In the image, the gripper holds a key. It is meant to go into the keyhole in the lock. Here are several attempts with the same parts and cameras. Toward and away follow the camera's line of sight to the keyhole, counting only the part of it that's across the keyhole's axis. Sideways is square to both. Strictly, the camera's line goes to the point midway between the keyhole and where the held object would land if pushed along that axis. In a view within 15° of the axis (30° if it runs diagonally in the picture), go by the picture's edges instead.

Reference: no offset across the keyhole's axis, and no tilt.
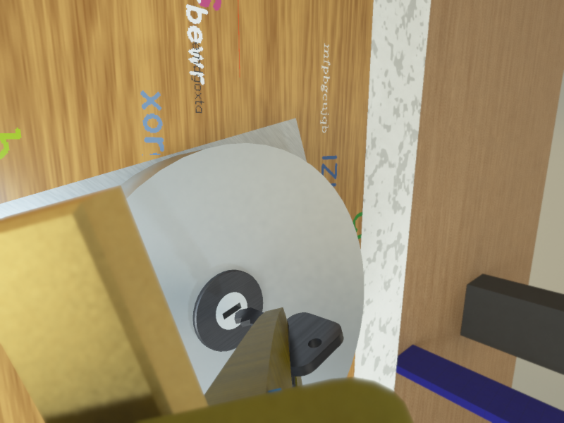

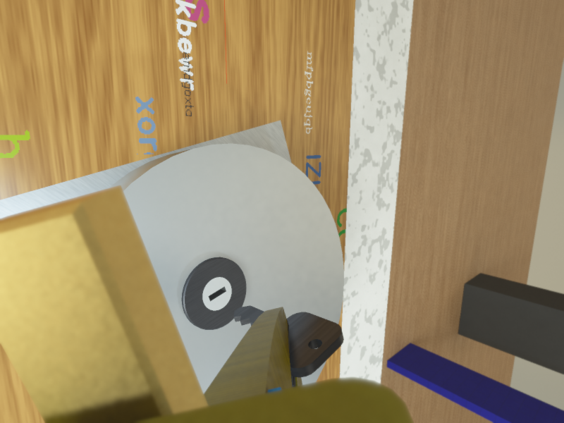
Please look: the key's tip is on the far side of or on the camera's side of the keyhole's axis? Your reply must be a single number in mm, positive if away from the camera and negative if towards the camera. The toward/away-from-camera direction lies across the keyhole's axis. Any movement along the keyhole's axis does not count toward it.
-2.8
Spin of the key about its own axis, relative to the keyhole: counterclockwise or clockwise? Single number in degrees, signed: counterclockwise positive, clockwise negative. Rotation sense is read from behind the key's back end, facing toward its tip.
0.0
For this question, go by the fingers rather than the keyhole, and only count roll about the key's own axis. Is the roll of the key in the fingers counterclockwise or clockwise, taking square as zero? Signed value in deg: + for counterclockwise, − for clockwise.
0.0
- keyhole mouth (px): [217, 293]
